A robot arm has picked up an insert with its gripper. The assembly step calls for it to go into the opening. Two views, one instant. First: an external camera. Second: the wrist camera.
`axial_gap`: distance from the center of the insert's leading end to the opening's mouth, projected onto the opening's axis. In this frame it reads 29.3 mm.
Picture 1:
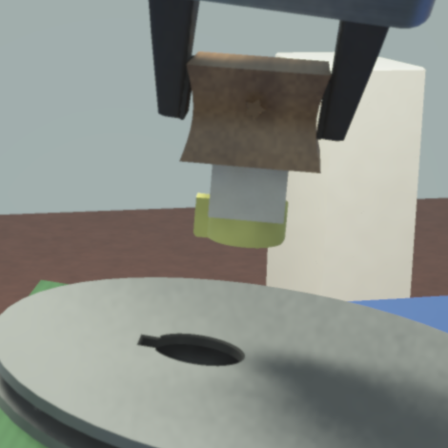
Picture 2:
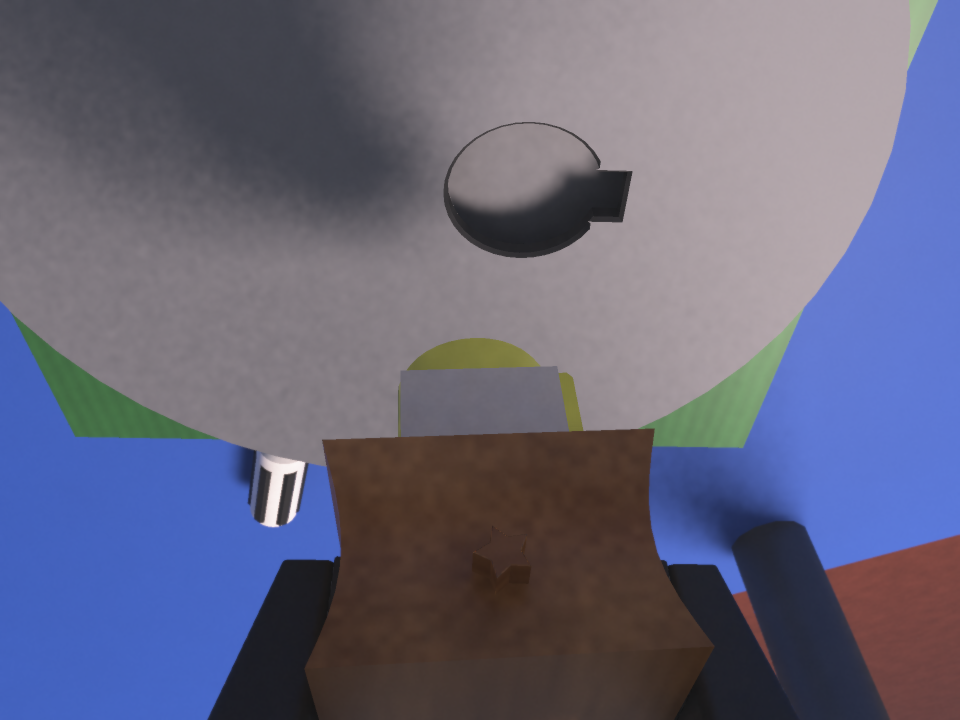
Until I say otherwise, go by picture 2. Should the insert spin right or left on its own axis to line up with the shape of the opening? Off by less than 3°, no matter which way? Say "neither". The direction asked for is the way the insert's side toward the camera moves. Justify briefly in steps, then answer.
Across its tip, its midline runs from (390, 390) to (553, 385)
Matched to the opening, that would run from (390, 390) to (553, 385)
So it's rolled about 0°
=> neither
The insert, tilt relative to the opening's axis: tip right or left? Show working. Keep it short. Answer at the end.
Tip at (472, 387)
30 mm back along its center line: (488, 577)
If it were straight, that would be at (472, 577)
The difference has a component of 16.0 px right
At about 8.42 px/mm, that's 16.0 / 8.42 = 1.9 mm
Its back end leans asin(1.9 / 30) = 4° that way, so its tip points left
=> left
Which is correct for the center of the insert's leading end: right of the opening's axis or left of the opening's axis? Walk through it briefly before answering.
Tip at (472, 387), opening at (524, 194)
Gap along the axis ≈ 29.3 mm
Pushed straight in, it lands at (472, 257)
Its miss has a component of 54.5 px left
Scale that way ≈ 6.15 px/mm
Offset = 54.5 / 6.15 = 8.9 mm
=> left
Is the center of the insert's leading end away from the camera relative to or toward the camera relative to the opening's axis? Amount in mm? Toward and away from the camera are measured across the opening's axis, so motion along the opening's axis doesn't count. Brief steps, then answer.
Picture 2: tip at (472, 387), opening at (524, 194)
Picture 1: tip at (245, 238), opening at (198, 349)
Let g be the gap along the axis, d the offset away from picture 2's camera, and s the offset to the right in picture 2
s ≈ -8.9 mm
In picture 2 it looks 26.5 mm out along the axis: 0.58 g + 0.81 d + 0.05 s = 26.5
In picture 1 it looks 31.7 mm out along the axis: 0.95 g + 0.32 d - 0.01 s = 31.7
Solving: g = 29.1 mm, d = 12.4 mm
=> 12.4 mm away
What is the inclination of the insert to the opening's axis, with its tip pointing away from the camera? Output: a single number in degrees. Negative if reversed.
0
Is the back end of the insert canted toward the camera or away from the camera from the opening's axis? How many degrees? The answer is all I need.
0°
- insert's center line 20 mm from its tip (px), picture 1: (251, 166)
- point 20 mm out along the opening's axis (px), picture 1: (208, 278)
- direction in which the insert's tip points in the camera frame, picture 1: [-0.06, 0.96, 0.26]
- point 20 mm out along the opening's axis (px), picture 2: (531, 278)
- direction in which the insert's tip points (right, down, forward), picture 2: [-0.07, -0.72, 0.69]
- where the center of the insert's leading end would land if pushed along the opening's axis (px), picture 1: (229, 339)
